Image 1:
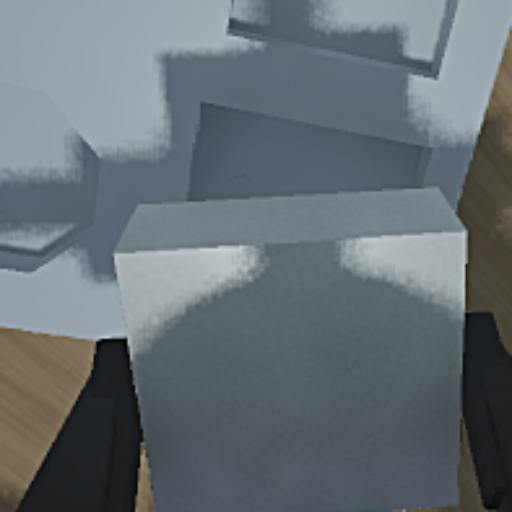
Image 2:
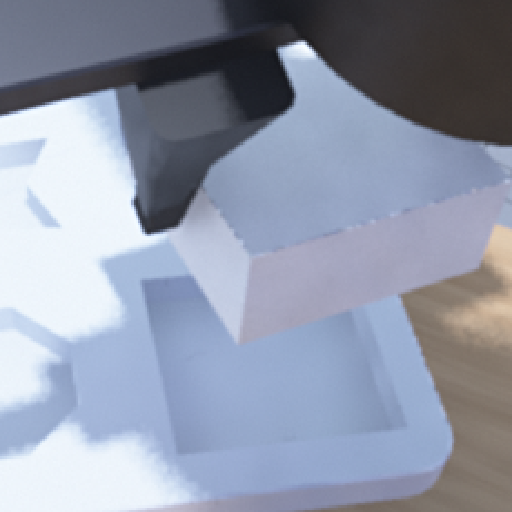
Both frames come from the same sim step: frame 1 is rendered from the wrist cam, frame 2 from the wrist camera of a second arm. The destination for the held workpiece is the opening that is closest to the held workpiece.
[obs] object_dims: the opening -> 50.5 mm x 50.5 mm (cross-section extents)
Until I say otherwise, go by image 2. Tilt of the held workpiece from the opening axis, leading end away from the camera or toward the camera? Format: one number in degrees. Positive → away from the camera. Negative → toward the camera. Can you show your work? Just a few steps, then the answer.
If it were straight, the held workpiece would be seen about 48° from end-on
It's seen about 50° from end-on
Its back end leans 50 - 48 = 2° away from the camera, so its leading end points toward the camera
Answer: -2
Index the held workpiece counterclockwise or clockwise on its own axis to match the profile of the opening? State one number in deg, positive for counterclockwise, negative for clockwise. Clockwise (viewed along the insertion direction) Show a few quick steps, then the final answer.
Across its leading end, its midline runs from [178, 254] to [406, 187]
Matched to the opening, that would run from [169, 232] to [419, 208]
So it's rolled about 14° counterclockwise
Answer: -14
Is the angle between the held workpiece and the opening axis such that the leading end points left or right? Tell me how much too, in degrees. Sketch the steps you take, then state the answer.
Leading end at [295, 220]
20 mm back along its center line: [312, 131]
If it were straight, that would be at [313, 134]
The difference has a component of 1.1 px left
At about 5.75 px/mm, that's 1.1 / 5.75 = 0.2 mm
Its back end leans asin(0.2 / 20) = 1° that way, so its leading end points right
Answer: Right, 1°
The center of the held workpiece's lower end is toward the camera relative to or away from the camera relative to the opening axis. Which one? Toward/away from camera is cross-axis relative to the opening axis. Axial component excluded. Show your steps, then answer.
Image 2: leading end at [295, 220], opening at [268, 350]
Image 1: leading end at [298, 327], opening at [296, 232]
Let g be the gap along the axis, d the offset away from image 2's camera, and s the offset to the right in image 2
s ≈ 0.4 mm
In image 2 it looks 25.3 mm out along the axis: 0.65 g + 0.76 d = 25.3
In image 1 it looks 17.0 mm out along the axis: 0.39 g - 0.76 d + 0.52 s = 17.0
Solving: g = 40.5 mm, d = -1.3 mm
Answer: Toward
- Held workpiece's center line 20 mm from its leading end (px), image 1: [302, 389]
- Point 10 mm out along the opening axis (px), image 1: [297, 250]
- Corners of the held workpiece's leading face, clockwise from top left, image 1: [138, 204], [437, 187], [434, 431], [173, 453]
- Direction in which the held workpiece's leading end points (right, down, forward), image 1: [-0.09, -0.37, 0.93]
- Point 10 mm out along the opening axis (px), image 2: [273, 320]
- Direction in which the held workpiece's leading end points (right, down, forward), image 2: [-0.01, 0.57, 0.82]
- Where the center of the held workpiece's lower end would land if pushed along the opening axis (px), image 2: [269, 354]
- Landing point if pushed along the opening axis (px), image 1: [295, 236]
